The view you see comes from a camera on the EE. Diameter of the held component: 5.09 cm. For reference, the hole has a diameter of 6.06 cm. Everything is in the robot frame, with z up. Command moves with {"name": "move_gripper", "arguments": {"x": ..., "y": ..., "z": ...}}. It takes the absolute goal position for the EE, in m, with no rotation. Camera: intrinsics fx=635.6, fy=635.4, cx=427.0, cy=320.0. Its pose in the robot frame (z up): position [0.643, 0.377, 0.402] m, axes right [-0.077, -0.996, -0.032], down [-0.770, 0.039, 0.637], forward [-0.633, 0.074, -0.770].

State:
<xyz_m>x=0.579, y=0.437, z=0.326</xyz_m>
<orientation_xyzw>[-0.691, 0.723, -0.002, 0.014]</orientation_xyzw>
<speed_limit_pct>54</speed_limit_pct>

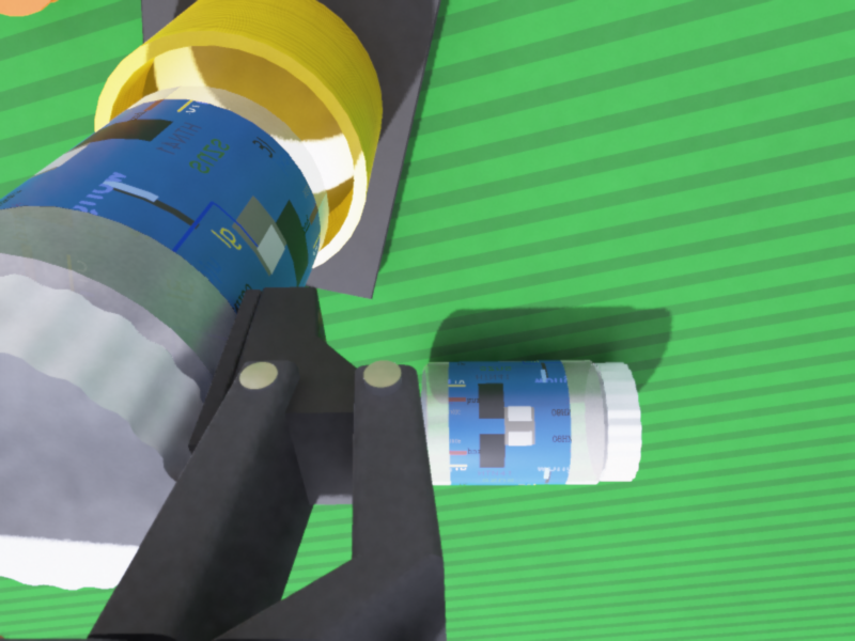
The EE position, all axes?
x=0.579, y=0.437, z=0.326
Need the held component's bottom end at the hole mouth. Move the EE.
{"name": "move_gripper", "arguments": {"x": 0.578, "y": 0.438, "z": 0.312}}
